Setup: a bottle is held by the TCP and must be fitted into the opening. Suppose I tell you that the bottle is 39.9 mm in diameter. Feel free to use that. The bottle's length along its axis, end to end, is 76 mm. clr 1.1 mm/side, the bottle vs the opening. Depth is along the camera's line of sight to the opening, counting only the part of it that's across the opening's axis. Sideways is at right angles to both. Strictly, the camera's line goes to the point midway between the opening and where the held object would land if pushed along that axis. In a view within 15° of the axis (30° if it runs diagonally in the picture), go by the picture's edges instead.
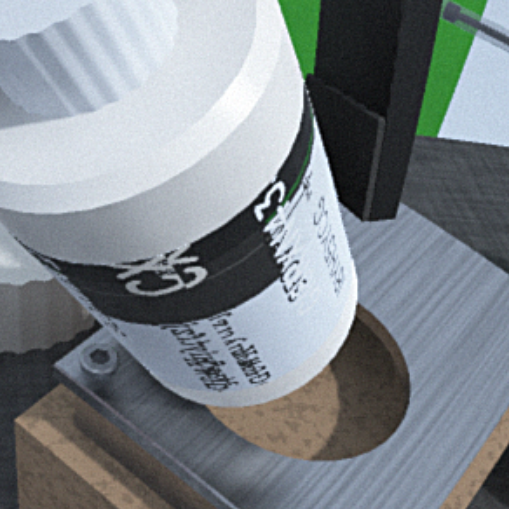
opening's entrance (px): [300, 359]
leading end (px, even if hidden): [241, 298]
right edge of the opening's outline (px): [409, 400]
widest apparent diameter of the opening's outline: 237 px
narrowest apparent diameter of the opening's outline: 173 px
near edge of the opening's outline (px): [272, 451]
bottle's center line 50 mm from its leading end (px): [136, 120]
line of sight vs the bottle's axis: 28.8 degrees
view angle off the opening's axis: 43.1 degrees
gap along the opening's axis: 0.0094 m
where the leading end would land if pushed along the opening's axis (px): [231, 334]
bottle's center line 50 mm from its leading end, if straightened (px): [308, 34]
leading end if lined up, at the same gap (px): [313, 324]

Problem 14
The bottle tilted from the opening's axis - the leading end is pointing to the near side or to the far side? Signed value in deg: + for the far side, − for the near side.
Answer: 25.6

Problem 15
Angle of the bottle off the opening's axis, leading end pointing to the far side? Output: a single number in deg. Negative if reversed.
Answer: 25.6

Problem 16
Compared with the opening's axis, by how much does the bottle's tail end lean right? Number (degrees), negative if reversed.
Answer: -18.1

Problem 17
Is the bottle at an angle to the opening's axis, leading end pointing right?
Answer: yes

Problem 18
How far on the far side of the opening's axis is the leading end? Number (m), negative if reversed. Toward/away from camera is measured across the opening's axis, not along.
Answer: 0.0002

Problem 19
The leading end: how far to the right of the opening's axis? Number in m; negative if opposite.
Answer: -0.0130

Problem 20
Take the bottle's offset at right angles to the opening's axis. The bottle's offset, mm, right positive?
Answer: -13.0 mm
